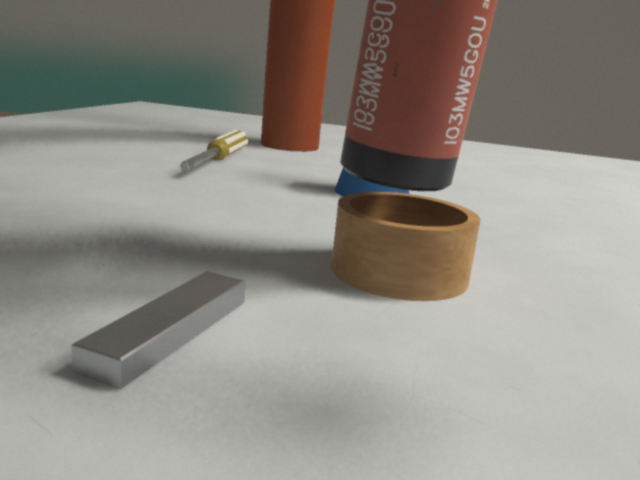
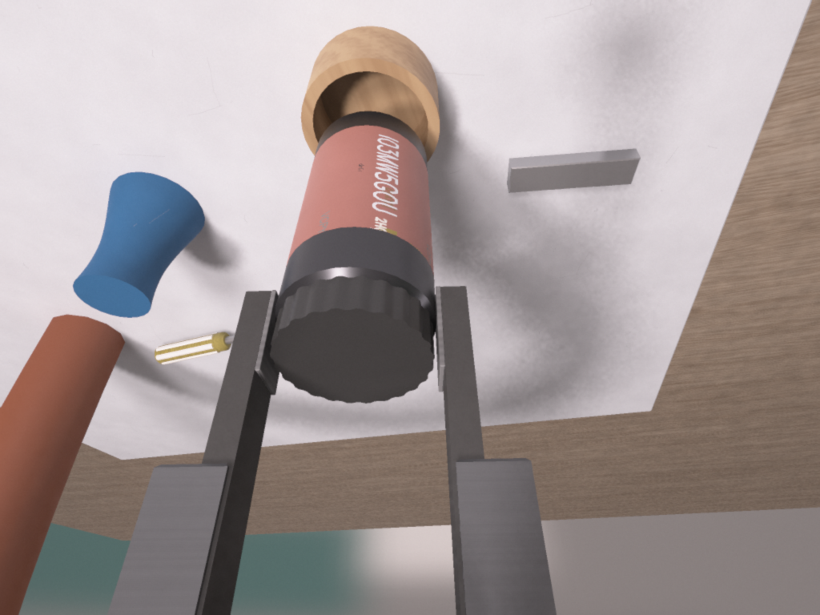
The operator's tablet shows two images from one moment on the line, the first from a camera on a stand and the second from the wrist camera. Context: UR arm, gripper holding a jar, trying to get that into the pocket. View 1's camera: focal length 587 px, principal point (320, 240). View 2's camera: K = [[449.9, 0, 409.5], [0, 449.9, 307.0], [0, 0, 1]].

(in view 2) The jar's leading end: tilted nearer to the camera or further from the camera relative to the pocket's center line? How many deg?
Further, 5 degrees

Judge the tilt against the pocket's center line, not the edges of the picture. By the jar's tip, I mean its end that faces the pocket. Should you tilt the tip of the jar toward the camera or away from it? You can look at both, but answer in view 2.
toward

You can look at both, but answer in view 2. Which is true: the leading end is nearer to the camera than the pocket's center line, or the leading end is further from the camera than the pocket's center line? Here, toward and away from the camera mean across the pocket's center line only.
Further

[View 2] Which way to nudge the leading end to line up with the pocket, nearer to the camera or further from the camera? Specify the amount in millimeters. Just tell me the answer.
Nearer, 8 mm

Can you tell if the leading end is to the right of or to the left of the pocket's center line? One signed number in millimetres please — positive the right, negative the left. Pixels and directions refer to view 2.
+2

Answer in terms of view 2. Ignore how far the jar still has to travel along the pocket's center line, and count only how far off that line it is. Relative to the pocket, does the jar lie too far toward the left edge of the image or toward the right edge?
It lies too far toward the right edge.
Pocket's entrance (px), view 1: (408, 209)
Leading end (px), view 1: (394, 175)
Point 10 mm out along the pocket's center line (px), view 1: (411, 187)
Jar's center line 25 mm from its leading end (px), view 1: (406, 120)
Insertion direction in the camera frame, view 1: [-0.09, 0.95, 0.31]
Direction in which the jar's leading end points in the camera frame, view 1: [-0.16, 0.92, 0.35]
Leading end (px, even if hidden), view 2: (372, 163)
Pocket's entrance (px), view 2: (370, 129)
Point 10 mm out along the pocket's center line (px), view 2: (369, 142)
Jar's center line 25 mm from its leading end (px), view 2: (369, 194)
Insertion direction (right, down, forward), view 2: [0.01, -0.80, 0.60]
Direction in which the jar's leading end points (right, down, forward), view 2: [-0.01, -0.74, 0.67]
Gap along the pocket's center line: 14 mm
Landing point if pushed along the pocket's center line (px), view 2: (373, 145)
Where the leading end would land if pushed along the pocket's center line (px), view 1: (390, 205)
